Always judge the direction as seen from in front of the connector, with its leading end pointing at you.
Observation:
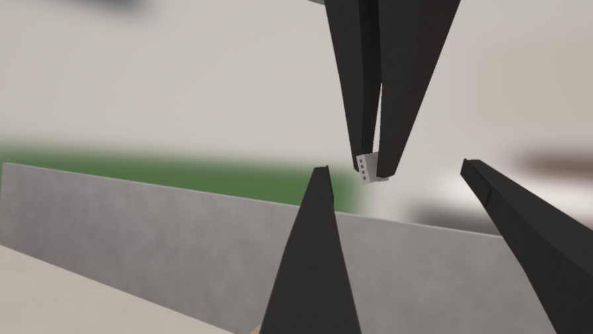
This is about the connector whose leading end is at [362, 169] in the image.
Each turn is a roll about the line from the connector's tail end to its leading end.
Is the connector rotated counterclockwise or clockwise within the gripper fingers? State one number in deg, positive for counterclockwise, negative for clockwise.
20
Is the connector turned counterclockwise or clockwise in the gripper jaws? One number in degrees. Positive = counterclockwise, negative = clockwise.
20
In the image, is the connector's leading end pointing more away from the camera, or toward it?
toward
